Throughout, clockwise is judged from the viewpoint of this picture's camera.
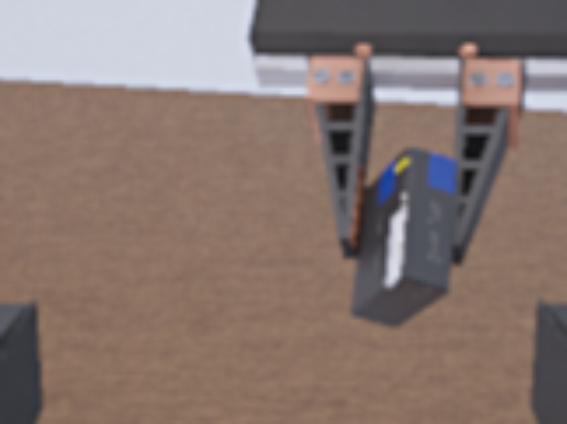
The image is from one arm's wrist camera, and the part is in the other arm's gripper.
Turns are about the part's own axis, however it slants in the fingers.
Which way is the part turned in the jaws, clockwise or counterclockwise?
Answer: clockwise
